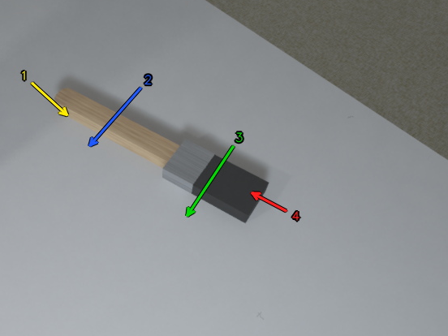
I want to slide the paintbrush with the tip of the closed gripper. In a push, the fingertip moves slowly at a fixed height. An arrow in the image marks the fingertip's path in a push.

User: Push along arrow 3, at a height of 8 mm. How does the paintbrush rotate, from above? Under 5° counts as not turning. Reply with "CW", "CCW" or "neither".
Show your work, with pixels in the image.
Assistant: The push goes from (233, 146) to (187, 215).
In the image, it goes mostly down.
The center of mass is at (164, 153).
The push's line passes right of the center of mass.
Pushing down, right of the center of mass, turns it clockwise.
Answer: CW
